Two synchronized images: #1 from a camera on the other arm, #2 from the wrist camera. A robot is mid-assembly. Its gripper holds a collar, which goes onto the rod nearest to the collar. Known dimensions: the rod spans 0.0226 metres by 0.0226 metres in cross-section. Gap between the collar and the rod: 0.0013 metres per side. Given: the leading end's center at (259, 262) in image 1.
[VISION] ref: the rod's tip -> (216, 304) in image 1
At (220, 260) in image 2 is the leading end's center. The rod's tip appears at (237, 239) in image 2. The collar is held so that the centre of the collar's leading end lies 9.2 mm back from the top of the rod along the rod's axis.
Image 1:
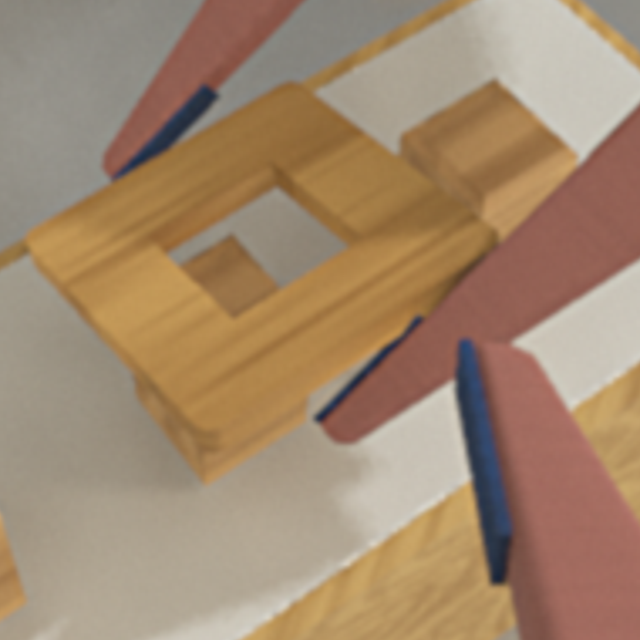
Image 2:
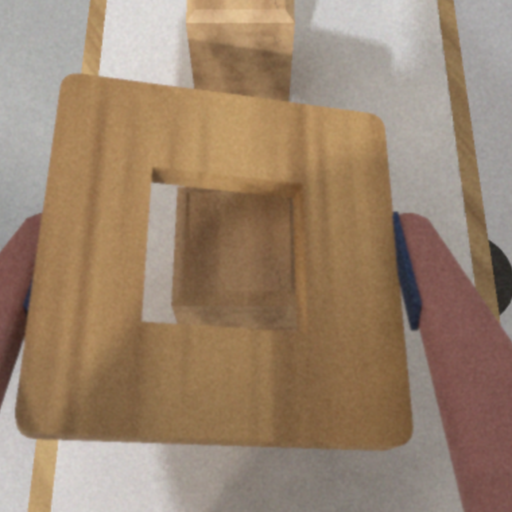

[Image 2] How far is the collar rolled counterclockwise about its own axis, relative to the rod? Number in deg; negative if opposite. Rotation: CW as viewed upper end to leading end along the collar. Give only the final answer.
0

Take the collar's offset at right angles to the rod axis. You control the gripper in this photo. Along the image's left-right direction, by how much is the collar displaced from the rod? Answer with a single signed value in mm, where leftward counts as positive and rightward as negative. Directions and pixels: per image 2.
+3.1 mm

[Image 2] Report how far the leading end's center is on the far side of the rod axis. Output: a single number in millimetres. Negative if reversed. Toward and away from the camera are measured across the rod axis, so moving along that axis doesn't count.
-6.8

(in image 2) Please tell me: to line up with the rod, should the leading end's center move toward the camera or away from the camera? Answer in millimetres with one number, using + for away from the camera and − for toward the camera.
6.8

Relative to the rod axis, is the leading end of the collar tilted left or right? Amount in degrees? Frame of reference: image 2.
14 degrees left

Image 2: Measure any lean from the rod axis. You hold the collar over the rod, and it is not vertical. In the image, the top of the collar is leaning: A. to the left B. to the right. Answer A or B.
B

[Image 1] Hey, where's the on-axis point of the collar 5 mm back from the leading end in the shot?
(254, 240)

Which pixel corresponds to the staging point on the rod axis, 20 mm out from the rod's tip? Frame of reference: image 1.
(213, 234)

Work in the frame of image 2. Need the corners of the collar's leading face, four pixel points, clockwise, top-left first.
(61, 89), (371, 130), (399, 451), (12, 438)

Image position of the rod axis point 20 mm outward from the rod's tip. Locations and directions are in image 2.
(234, 192)

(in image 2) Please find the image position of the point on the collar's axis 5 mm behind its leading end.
(227, 249)

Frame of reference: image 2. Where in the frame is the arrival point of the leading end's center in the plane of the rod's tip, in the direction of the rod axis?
(222, 278)

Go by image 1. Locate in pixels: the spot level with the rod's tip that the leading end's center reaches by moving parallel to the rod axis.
(259, 292)

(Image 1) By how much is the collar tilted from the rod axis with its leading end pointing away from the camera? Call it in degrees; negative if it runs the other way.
-11

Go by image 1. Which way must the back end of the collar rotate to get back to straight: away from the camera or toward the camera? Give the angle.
Toward the camera, 11°
